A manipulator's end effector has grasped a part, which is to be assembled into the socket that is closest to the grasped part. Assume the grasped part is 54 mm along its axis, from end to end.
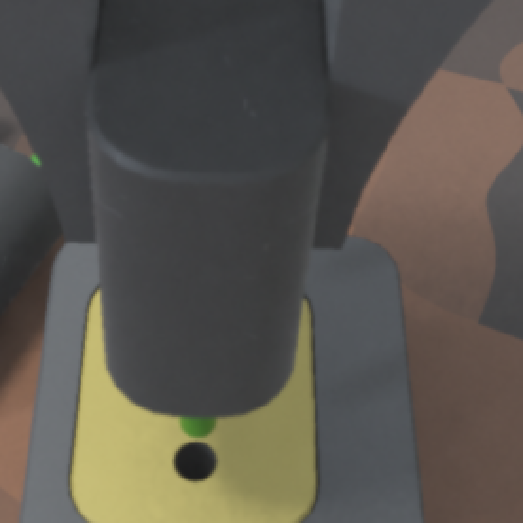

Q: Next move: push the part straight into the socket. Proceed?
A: Yes. It's lined up and straight, so push it straight in.
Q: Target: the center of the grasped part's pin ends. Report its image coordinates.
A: [200, 351]
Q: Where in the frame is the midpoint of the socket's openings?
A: [197, 391]
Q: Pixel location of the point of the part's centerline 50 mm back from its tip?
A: [210, 60]
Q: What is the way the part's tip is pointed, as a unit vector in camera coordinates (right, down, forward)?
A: [-0.06, 0.67, 0.74]
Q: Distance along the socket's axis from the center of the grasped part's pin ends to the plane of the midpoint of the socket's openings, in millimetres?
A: 9.3 mm
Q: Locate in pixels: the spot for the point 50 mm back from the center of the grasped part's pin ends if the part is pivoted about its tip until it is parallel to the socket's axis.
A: [209, 60]
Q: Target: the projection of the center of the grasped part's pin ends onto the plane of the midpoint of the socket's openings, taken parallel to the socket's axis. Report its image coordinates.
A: [198, 389]
